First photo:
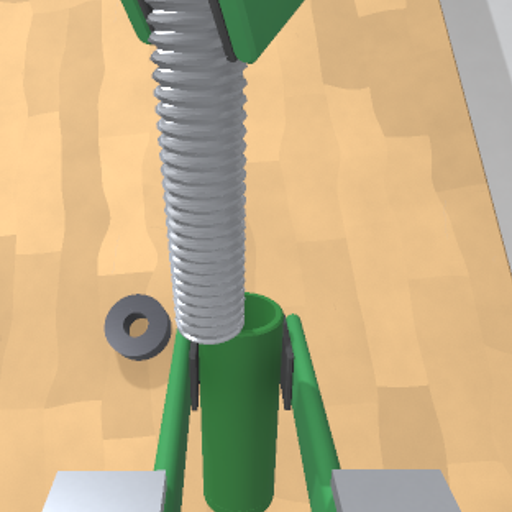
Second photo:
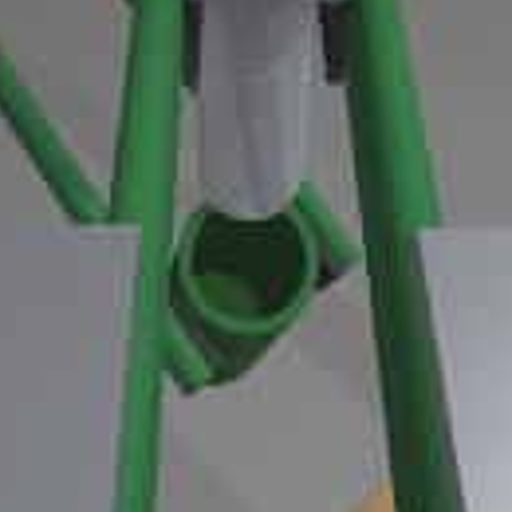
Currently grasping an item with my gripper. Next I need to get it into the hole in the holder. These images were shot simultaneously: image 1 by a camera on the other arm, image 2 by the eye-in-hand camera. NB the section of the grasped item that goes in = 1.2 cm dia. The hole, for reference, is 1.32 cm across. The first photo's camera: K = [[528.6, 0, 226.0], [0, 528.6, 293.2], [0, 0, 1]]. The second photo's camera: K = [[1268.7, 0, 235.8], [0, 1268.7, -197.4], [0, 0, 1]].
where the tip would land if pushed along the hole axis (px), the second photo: [247, 176]

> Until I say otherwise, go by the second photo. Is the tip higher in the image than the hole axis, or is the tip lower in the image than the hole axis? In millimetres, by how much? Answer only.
higher, 9.1 mm

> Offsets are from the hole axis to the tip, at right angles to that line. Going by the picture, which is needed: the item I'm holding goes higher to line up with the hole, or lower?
lower
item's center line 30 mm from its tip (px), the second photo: [256, 46]

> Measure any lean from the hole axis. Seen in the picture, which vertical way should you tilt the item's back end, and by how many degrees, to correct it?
Down, 8°

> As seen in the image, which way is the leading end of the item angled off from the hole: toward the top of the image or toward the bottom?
bottom
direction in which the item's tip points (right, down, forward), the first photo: [0.01, 0.79, 0.62]
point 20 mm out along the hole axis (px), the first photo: [241, 208]
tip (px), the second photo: [249, 171]
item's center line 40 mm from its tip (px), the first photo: [199, 81]
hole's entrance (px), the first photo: [240, 311]
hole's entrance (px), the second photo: [248, 258]

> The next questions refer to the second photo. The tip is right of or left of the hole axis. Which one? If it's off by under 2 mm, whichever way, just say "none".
none
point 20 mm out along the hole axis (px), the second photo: [271, 217]
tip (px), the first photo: [210, 322]

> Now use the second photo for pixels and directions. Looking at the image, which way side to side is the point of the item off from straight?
Right

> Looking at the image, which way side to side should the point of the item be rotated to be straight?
Left
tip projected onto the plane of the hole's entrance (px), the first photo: [210, 332]

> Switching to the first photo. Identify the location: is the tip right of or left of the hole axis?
left
